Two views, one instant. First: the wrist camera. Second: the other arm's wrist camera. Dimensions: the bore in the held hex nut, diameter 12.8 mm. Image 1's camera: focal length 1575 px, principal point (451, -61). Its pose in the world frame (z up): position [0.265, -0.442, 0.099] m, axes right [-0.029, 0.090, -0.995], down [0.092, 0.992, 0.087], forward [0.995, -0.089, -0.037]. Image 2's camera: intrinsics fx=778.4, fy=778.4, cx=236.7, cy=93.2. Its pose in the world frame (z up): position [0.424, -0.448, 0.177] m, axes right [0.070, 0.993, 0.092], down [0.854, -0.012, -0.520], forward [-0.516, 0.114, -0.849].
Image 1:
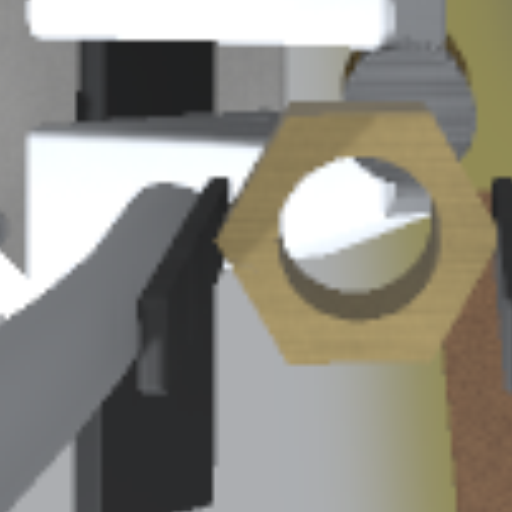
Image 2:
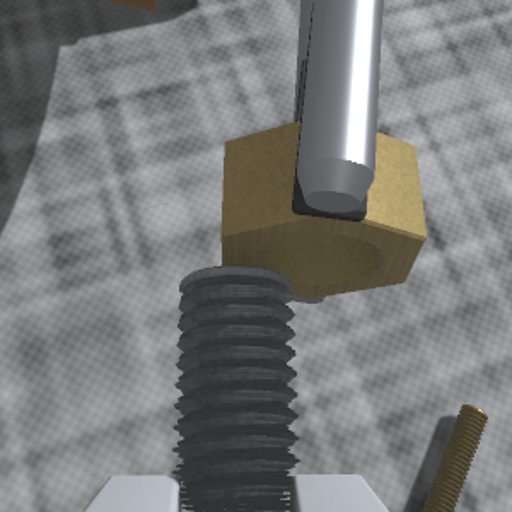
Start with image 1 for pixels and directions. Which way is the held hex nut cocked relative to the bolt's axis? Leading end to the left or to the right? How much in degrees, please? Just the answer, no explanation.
left, 3°
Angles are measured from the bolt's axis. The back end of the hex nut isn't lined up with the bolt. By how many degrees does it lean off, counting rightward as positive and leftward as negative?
+3°
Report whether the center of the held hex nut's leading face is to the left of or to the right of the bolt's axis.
left
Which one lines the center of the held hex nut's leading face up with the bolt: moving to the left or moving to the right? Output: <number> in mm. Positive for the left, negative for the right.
-4.3
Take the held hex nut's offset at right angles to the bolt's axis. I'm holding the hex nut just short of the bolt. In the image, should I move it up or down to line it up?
up
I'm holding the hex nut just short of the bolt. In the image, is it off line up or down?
down
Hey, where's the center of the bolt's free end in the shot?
(408, 117)
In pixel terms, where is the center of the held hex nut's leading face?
(356, 215)
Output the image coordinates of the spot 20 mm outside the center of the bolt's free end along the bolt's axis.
(409, 141)
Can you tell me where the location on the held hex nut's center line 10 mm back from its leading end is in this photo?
(360, 238)
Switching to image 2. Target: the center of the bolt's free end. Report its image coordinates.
(236, 282)
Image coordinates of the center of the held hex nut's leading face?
(318, 261)
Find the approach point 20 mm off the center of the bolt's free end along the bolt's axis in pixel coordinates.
(235, 114)
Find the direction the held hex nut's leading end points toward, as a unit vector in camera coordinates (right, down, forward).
[-0.02, 0.82, -0.57]
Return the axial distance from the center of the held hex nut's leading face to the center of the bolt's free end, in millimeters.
0.8 mm
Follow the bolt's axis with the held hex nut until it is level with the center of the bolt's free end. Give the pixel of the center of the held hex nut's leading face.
(319, 268)
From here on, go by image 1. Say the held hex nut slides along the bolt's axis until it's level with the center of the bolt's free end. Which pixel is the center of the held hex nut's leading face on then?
(356, 214)
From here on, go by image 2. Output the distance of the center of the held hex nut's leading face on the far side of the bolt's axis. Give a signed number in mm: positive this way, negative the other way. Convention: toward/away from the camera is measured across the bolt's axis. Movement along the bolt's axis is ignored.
-3.9
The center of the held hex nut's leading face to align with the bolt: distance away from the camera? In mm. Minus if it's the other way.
+3.9
